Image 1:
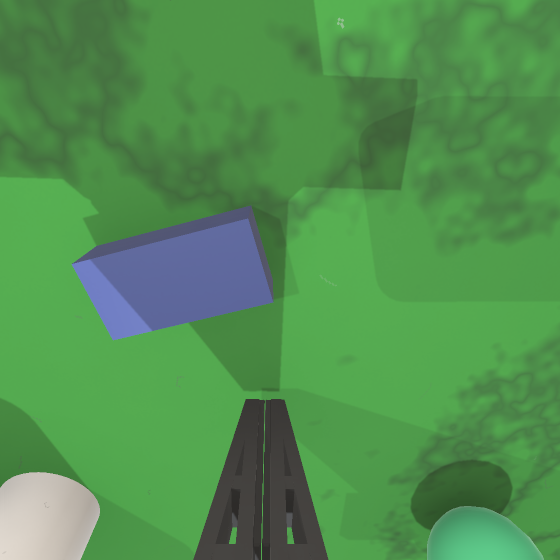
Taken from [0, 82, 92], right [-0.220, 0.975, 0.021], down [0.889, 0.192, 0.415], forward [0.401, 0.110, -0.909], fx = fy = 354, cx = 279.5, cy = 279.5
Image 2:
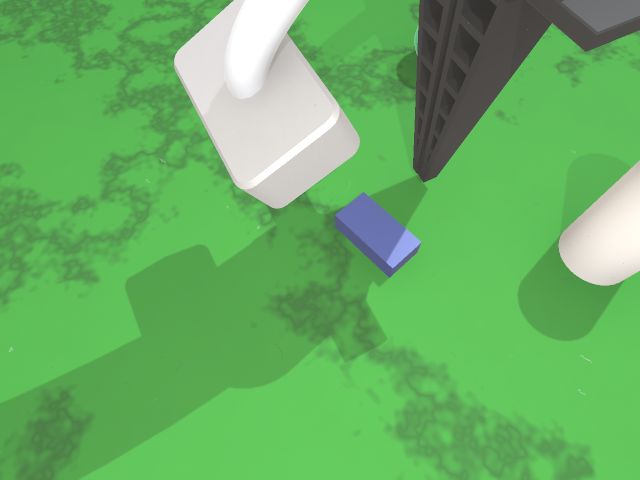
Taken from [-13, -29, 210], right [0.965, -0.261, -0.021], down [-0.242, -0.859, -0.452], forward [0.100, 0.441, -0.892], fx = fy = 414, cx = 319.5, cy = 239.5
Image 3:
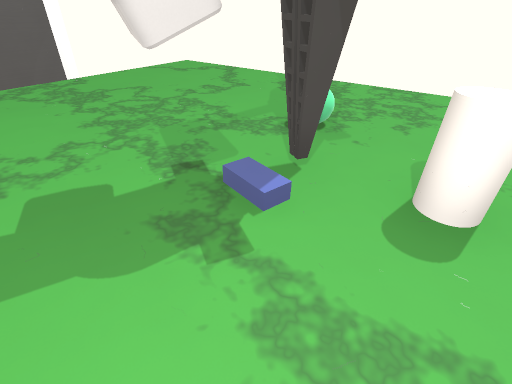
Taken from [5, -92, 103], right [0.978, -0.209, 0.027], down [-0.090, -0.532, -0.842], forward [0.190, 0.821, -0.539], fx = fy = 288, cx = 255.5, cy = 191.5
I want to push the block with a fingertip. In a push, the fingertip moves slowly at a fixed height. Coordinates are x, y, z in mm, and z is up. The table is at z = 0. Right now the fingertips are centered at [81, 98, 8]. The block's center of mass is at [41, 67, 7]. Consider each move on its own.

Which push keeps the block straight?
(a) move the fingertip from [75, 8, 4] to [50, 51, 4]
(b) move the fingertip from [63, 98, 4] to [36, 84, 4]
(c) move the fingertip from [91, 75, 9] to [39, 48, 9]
(a)

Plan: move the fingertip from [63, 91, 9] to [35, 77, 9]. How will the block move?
It slides, and turns counterclockwise by about 35° (seen from above).

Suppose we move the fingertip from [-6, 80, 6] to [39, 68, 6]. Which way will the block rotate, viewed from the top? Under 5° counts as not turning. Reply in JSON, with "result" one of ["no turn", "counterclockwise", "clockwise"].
{"result": "clockwise"}

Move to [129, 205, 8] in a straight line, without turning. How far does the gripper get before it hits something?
About 76 mm

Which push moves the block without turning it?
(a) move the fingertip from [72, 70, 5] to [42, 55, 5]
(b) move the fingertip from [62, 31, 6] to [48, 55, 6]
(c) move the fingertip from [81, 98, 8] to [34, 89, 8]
(b)

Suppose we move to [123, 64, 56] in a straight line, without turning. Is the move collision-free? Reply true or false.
true

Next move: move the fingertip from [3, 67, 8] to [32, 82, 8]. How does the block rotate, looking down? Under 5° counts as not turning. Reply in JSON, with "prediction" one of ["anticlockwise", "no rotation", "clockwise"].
{"prediction": "clockwise"}

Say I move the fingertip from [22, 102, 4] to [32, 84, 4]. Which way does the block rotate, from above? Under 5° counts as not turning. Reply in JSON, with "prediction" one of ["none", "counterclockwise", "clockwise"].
{"prediction": "none"}

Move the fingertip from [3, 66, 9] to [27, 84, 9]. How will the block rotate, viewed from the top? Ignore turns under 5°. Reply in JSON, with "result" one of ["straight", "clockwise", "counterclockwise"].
{"result": "clockwise"}

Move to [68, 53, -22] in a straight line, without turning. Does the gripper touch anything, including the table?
Yes

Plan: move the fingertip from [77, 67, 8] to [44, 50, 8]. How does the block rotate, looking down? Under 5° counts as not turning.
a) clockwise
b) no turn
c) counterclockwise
a

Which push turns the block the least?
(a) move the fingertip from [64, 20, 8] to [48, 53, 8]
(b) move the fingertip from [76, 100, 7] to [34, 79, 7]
(a)
